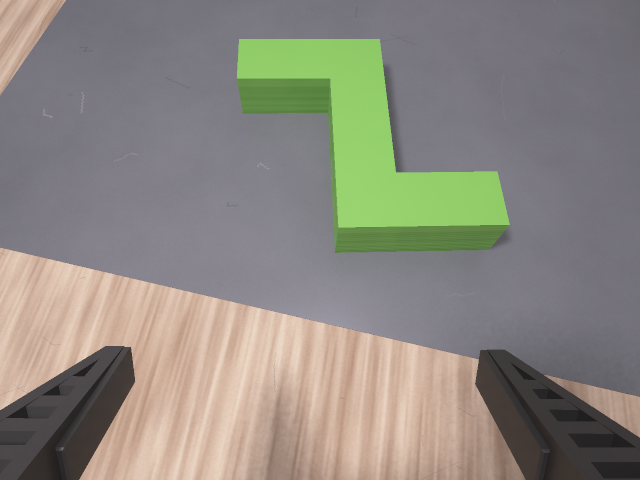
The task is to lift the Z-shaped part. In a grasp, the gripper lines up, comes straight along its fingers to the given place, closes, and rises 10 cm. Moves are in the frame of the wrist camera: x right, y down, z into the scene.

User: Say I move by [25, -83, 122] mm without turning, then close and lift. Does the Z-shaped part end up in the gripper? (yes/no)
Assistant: yes

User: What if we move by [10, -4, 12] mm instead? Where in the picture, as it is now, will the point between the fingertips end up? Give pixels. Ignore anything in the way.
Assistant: [350, 334]

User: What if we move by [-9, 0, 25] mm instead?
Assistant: [272, 339]

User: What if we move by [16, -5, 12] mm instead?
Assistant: [378, 326]

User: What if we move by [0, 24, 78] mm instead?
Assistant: [312, 375]
